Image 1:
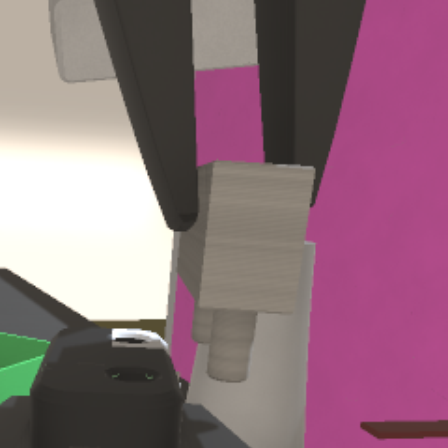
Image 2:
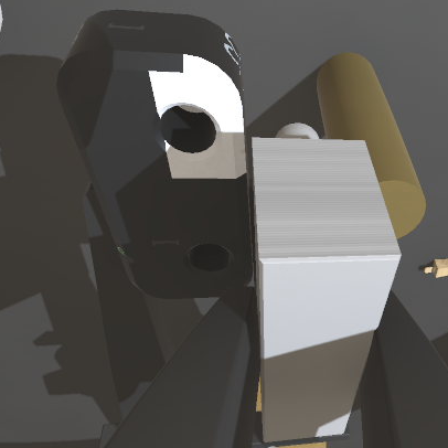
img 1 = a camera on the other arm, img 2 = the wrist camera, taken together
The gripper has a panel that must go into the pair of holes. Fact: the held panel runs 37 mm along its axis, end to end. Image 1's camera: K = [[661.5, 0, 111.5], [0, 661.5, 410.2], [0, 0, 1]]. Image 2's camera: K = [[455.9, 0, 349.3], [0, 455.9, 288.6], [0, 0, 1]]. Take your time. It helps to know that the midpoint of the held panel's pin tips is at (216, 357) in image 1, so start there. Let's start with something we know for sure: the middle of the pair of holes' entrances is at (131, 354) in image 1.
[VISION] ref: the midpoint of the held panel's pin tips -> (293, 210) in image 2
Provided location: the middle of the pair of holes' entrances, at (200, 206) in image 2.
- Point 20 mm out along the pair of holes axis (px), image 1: (136, 257)
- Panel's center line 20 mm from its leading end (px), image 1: (227, 260)
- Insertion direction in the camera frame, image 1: [-0.05, 0.95, 0.32]
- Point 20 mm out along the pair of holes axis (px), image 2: (193, 286)
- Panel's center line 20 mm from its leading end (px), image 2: (303, 286)
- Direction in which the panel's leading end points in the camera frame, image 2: [-0.16, -0.77, 0.61]
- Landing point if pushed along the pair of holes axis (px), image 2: (292, 209)
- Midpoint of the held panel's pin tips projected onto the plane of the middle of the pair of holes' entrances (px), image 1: (216, 359)

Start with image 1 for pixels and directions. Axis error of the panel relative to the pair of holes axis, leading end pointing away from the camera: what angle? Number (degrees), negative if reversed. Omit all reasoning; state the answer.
-0.4

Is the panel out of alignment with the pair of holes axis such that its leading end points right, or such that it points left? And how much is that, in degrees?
Left, 1.0 deg

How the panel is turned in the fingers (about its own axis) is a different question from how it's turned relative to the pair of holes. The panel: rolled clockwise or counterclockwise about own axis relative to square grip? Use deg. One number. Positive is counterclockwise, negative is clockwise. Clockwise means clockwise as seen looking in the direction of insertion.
-3.3

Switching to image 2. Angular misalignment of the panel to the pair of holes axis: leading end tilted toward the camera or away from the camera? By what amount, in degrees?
Away, 0.3 deg

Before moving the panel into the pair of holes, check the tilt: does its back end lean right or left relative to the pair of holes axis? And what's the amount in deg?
Right, 1.0 deg
